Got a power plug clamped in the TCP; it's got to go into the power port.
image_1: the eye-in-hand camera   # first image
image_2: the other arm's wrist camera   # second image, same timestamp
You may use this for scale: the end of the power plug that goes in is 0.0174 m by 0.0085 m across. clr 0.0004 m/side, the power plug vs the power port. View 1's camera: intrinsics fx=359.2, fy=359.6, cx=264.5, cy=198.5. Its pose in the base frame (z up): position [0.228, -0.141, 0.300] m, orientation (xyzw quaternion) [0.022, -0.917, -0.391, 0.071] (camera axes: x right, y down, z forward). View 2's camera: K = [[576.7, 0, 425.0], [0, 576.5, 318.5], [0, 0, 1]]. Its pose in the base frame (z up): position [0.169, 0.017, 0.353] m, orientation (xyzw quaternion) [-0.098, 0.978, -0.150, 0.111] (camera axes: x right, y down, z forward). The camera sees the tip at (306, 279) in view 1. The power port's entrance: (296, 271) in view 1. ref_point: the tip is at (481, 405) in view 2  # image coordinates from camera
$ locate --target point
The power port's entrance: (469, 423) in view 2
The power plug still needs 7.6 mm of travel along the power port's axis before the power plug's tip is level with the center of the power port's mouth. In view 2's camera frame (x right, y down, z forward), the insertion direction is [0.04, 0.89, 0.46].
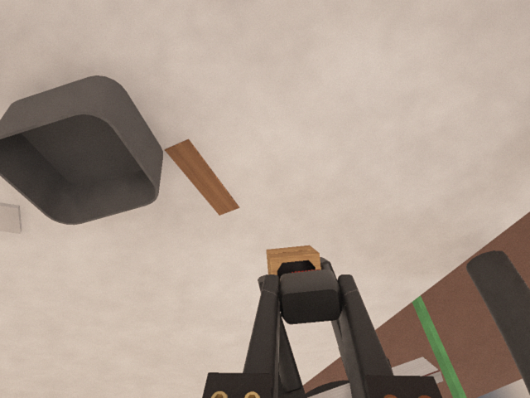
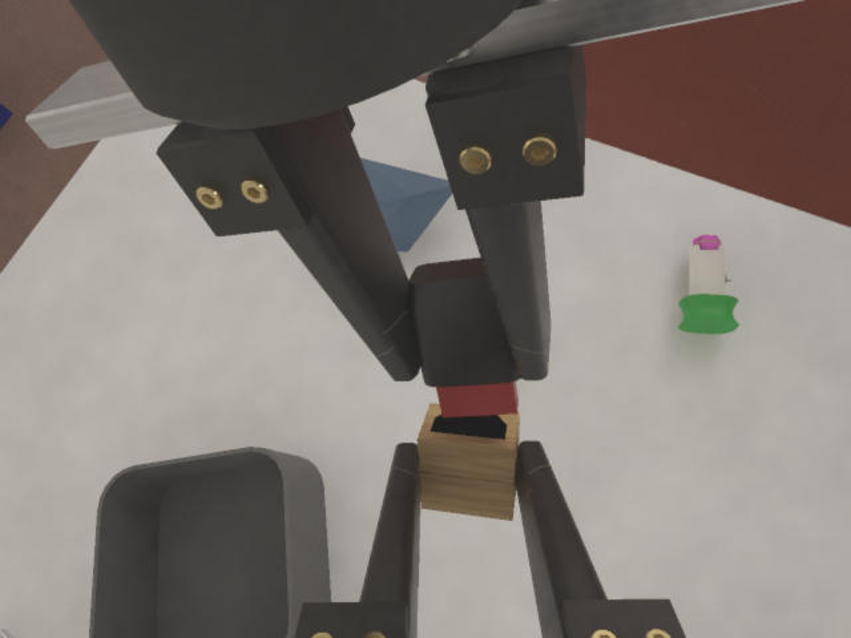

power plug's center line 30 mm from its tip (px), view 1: (310, 302)
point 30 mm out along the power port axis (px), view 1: (309, 289)
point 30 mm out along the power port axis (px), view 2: (468, 315)
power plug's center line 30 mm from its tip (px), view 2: (460, 289)
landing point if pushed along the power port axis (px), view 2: (481, 431)
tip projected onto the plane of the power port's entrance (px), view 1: (303, 275)
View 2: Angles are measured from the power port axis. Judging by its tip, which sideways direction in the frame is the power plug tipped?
Right
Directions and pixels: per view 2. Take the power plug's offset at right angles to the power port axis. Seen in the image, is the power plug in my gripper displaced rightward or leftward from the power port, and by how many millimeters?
Rightward, 2.8 mm
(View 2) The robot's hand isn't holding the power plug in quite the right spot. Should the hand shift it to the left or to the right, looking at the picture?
It should shift it to the left.
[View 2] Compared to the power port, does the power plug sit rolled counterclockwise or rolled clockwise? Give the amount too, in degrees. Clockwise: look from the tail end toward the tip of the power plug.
counterclockwise, 2°
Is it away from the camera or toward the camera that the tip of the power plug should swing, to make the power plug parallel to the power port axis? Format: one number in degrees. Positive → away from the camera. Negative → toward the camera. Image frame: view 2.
1
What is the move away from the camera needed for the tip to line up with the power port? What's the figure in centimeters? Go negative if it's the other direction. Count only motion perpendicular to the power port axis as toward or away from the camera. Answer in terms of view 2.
0.29
